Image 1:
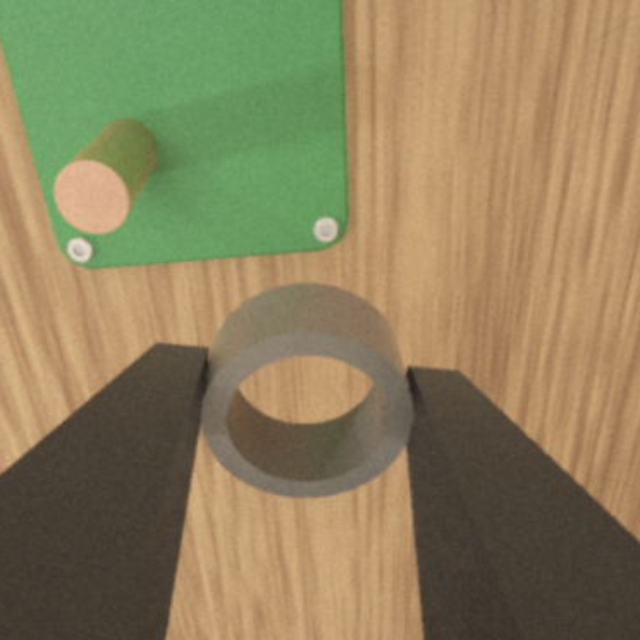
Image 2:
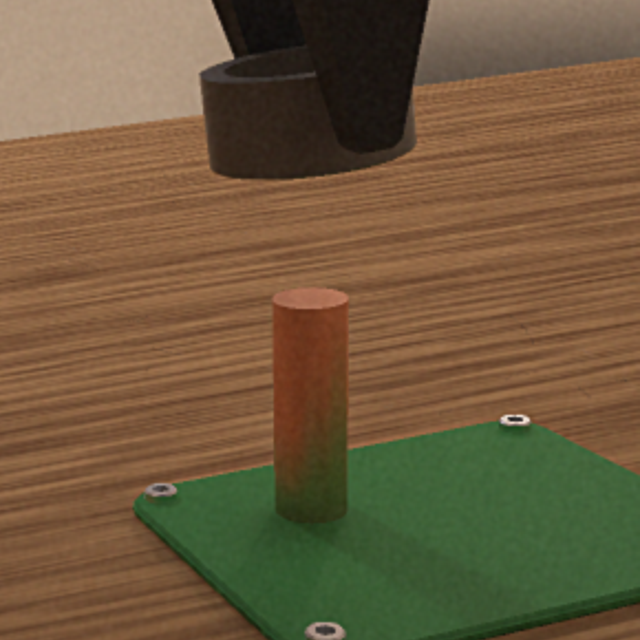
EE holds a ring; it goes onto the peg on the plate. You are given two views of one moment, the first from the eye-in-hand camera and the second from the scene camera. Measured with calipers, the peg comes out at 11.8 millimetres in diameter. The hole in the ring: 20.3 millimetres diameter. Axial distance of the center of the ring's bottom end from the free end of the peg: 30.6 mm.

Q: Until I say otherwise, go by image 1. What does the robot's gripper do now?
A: Swing the ring's tail end 5° closer to the camera, pivoting on its leading end. Move the ring 0.0366 m left and 0.0043 m closer to the camera. Then guide it straight on.
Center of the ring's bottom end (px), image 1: [305, 367]
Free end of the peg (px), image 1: [91, 198]
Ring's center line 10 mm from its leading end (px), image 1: [307, 411]
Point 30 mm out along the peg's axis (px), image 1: [40, 265]
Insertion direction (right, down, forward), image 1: [-0.05, -0.55, 0.83]
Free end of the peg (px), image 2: [310, 298]
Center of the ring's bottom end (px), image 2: [311, 155]
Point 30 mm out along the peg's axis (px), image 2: [309, 110]
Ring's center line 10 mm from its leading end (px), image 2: [304, 79]
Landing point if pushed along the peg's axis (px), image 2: [312, 375]
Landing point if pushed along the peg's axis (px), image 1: [296, 283]
